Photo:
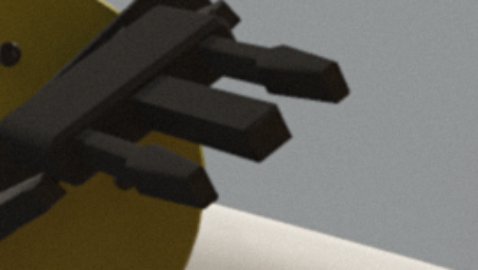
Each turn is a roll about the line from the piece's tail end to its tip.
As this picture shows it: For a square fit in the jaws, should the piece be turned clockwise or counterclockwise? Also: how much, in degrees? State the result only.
counterclockwise, 8°
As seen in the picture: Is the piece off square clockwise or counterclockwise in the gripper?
clockwise
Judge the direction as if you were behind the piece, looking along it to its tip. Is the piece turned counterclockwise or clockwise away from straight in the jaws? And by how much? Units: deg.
counterclockwise, 8°
